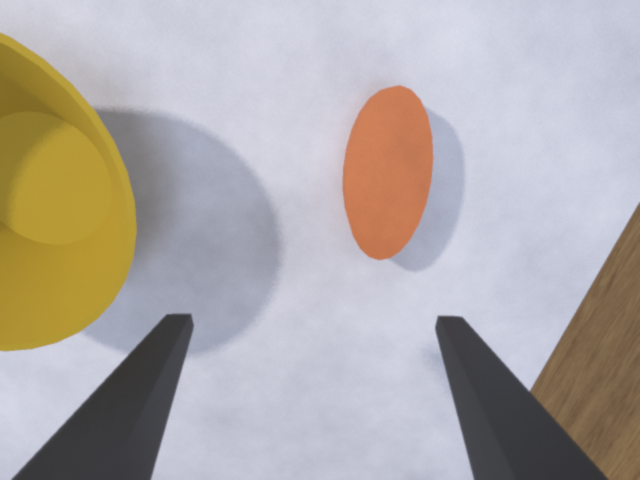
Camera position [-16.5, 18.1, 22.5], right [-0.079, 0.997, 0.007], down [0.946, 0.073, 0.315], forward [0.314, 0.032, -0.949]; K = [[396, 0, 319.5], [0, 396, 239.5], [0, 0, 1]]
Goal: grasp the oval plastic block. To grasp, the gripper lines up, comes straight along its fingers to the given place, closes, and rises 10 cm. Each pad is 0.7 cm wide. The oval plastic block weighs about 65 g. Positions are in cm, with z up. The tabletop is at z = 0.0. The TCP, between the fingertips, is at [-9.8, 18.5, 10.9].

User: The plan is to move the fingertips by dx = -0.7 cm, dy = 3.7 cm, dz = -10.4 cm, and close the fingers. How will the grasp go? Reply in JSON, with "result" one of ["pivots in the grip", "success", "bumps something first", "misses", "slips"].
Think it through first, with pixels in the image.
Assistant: Open fingertips: [309, 222] and [449, 223]
Their height above the table: 0.5 cm
Way in: clear.
The fingers overlap it by 2.1 cm from their tips.
Width at the pads: 3.4 cm
Once gripped, the pads press on it about 20° from head-on.
Weight: about 65 g
Center of mass: [384, 175]
The pads can hold that.
Answer: {"result": "success"}

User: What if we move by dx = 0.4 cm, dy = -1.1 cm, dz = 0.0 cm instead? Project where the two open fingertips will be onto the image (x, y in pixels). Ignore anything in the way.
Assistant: [160, 328] and [402, 330]

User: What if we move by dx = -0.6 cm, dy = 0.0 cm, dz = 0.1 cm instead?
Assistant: [191, 305] and [440, 307]

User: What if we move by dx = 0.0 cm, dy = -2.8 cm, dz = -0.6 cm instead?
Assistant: [114, 305] and [350, 307]

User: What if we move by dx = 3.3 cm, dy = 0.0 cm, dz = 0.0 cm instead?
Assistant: [194, 400] and [420, 402]
